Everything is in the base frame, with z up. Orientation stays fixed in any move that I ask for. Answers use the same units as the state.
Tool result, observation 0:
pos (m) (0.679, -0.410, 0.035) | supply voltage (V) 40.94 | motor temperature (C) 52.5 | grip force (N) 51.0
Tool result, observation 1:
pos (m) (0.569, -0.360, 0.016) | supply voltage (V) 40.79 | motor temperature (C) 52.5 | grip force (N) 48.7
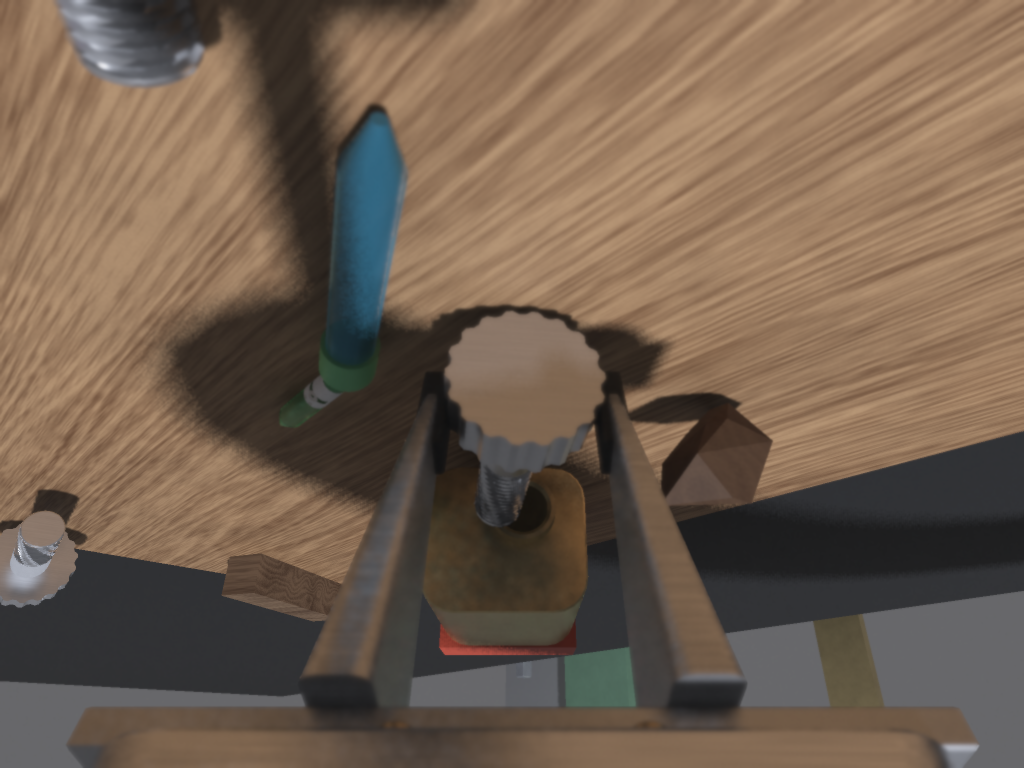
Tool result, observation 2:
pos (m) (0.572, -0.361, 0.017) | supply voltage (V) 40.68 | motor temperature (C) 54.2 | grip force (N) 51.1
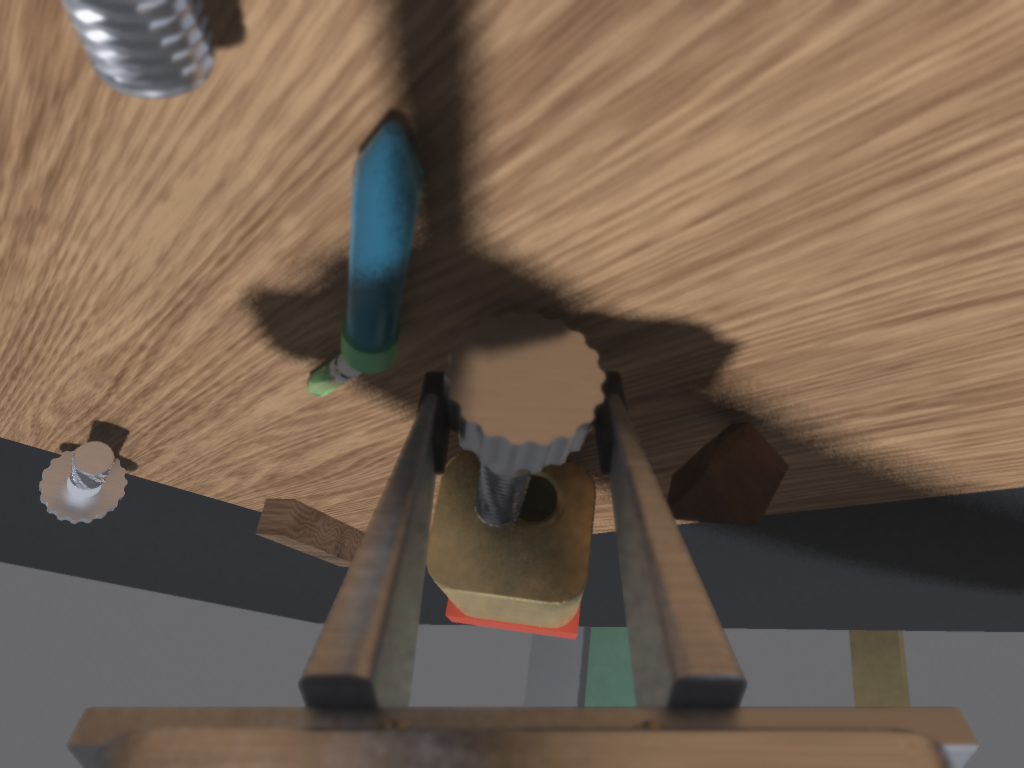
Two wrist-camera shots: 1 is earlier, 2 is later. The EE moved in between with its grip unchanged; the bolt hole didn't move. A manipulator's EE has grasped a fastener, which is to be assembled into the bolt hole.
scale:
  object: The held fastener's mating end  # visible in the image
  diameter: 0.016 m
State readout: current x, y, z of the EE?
(0.572, -0.361, 0.017)

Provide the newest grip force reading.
51.1 N

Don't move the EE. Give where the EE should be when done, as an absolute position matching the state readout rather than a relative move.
(0.572, -0.361, 0.017)

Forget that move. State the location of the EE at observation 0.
(0.679, -0.410, 0.035)
